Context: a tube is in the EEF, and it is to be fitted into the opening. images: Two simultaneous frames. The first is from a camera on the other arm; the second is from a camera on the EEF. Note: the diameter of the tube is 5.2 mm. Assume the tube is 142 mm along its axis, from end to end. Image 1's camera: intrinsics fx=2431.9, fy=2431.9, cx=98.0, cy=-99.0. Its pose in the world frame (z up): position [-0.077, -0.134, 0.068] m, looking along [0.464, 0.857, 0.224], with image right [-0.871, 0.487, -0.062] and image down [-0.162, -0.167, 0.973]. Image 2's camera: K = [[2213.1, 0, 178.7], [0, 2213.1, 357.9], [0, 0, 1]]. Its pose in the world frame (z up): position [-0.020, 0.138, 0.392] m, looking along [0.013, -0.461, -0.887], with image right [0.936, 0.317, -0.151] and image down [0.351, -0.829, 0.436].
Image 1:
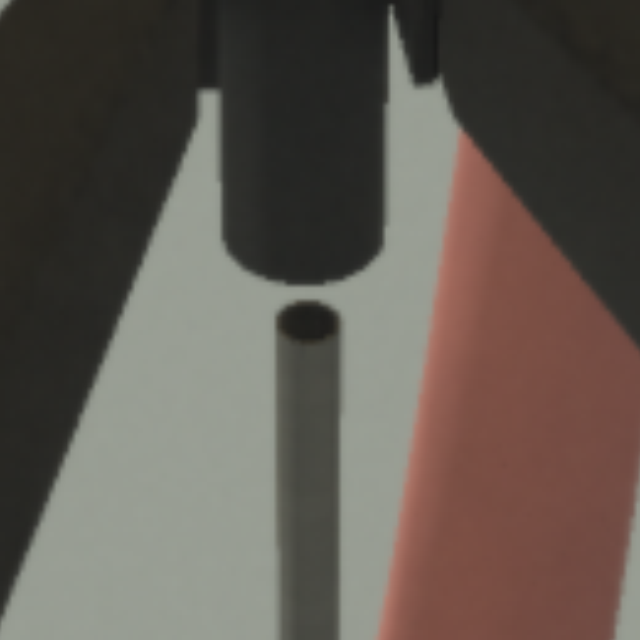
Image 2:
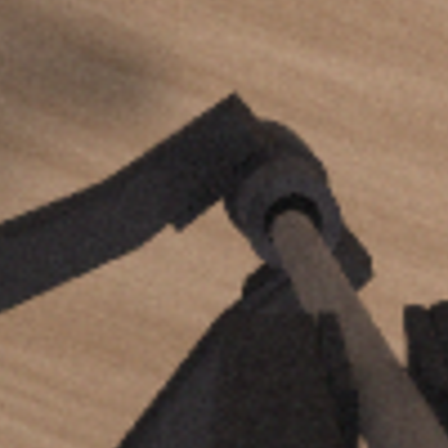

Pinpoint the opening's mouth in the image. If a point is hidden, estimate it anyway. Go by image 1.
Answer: (303, 232)
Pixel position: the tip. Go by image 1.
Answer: (308, 322)
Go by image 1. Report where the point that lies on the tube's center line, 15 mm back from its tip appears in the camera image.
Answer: (308, 465)
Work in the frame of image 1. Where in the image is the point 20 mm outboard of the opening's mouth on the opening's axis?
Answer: (303, 430)
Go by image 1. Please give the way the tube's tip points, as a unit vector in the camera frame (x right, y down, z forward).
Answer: [-0.04, -0.86, -0.51]
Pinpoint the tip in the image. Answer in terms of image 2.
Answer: (292, 231)
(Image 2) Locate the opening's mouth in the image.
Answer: (293, 223)
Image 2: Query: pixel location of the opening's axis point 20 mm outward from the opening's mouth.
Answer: (304, 241)
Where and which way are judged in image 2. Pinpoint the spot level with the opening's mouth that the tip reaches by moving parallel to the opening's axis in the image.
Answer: (288, 224)
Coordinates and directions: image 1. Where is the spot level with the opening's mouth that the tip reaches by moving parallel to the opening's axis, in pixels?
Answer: (308, 237)
